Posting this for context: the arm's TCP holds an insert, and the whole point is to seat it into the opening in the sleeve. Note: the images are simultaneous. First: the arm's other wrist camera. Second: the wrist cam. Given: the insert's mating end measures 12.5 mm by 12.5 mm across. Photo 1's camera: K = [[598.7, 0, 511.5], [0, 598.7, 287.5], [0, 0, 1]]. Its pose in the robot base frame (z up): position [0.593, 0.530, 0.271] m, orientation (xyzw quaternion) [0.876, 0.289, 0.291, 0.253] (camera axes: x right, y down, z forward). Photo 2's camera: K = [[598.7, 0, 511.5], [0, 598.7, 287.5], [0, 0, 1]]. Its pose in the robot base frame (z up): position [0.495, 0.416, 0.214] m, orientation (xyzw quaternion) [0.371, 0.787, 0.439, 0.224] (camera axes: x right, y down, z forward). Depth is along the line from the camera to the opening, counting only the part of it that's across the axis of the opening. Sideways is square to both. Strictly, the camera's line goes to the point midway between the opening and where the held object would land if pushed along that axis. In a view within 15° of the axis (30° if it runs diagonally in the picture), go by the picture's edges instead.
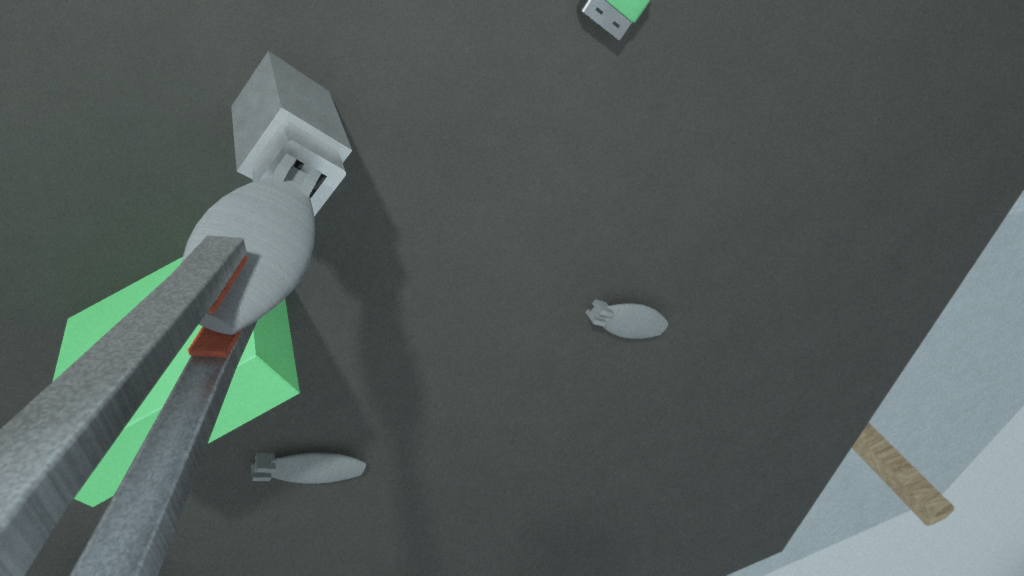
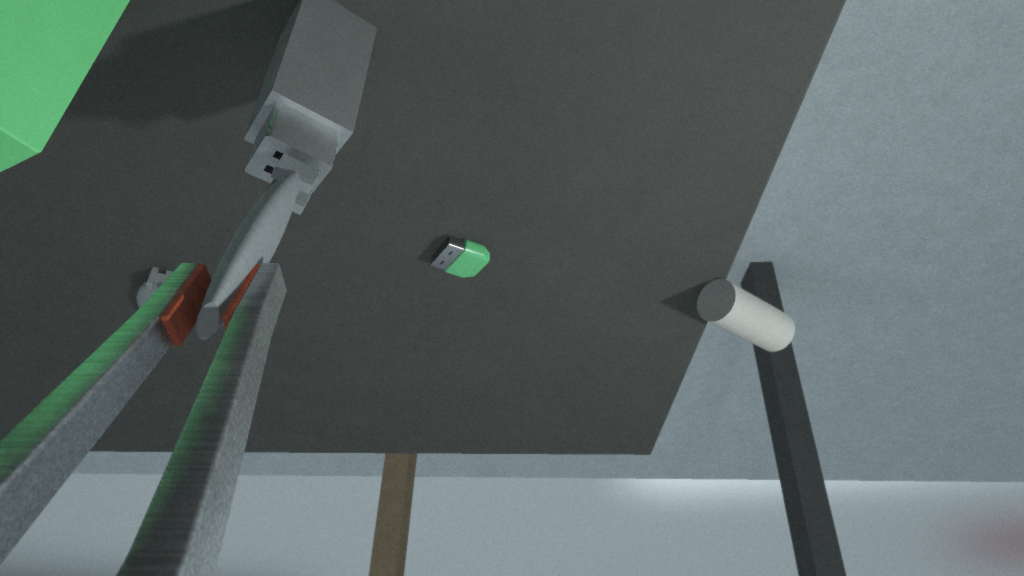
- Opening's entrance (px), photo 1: (300,181)
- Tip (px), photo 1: (297,176)
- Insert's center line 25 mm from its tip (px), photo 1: (274,213)
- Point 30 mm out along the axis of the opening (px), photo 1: (311,227)
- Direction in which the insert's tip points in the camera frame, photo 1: [0.00, -0.61, 0.79]
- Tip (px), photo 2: (297,176)
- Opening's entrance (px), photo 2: (288,169)
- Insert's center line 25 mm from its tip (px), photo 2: (274,213)
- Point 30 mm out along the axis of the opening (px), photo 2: (267,239)
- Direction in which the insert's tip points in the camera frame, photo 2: [0.00, -0.61, 0.79]
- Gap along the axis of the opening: 4.0 mm
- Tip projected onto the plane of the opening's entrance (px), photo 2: (299,167)
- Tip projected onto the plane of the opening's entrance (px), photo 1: (296,170)
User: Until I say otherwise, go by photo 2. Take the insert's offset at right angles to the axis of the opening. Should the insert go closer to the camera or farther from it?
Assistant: Farther
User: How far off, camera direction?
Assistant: 2.9 mm too close to the camera.
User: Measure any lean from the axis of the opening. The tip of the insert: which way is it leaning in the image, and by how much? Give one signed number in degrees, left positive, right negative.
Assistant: -8°
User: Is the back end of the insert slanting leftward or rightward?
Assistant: It slants leftward.
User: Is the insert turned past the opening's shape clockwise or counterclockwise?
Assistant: counterclockwise
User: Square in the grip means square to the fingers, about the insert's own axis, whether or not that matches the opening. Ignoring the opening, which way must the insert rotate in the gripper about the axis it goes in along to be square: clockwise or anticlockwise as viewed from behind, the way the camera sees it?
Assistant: anticlockwise
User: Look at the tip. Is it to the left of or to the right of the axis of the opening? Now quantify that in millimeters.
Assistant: 3.4 mm right
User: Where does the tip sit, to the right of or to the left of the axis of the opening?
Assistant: Right
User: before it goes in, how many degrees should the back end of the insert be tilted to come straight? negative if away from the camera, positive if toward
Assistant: -20°
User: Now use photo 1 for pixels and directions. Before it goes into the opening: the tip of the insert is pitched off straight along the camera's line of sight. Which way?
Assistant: Away from the lens
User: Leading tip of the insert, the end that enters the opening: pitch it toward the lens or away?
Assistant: Toward the lens
